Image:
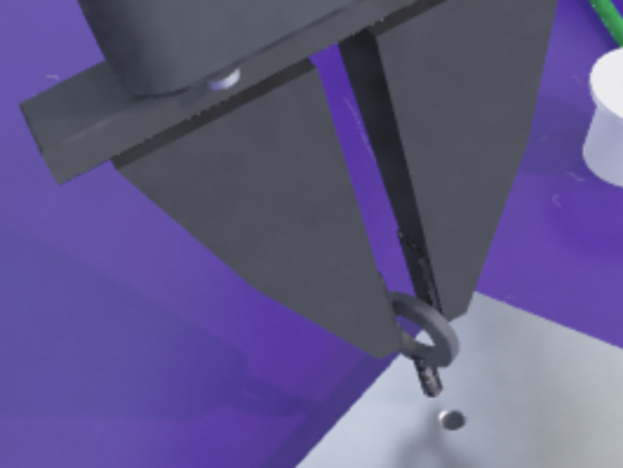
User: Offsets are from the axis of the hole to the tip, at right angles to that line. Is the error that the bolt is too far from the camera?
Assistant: Yes
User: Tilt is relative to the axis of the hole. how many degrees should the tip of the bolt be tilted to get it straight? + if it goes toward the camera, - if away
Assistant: +3.2°
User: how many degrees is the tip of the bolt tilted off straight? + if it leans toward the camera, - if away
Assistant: -3.2°
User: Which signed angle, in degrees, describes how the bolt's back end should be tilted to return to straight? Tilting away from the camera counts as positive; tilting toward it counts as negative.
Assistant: +3.2°
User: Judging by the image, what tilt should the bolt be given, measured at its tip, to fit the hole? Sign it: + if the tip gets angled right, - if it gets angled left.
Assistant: -7.6°
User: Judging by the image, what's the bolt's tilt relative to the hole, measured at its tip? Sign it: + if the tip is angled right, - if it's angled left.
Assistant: 7.6°
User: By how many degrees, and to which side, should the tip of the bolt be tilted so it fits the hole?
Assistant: 7.6° to the left
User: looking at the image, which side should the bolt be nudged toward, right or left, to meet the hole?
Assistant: right
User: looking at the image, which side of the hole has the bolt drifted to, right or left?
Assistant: left
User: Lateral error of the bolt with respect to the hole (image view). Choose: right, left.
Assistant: Left
